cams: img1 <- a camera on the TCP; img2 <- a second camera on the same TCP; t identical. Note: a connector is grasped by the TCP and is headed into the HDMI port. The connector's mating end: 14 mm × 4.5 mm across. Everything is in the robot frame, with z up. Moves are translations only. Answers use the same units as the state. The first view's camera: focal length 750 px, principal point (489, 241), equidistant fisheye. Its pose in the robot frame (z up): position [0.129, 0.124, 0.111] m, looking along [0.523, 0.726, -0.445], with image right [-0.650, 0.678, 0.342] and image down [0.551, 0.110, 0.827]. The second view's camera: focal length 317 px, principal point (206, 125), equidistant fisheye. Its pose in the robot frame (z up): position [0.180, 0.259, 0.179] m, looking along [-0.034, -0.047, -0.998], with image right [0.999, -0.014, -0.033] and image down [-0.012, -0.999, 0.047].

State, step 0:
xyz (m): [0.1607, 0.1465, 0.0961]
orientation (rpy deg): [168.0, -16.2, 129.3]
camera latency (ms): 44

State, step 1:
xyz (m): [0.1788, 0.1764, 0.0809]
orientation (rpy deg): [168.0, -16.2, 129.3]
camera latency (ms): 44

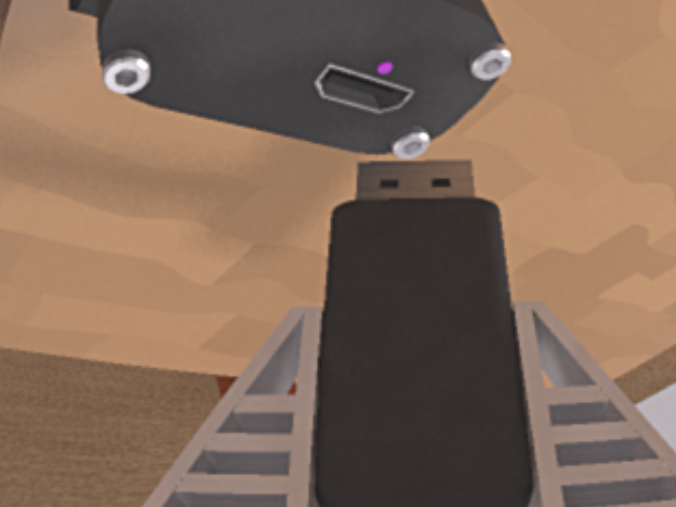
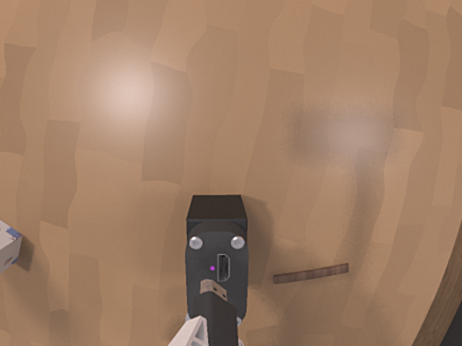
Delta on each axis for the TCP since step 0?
[0.0181, 0.0299, -0.0152]
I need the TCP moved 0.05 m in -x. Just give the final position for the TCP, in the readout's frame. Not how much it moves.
[0.1288, 0.1764, 0.0809]
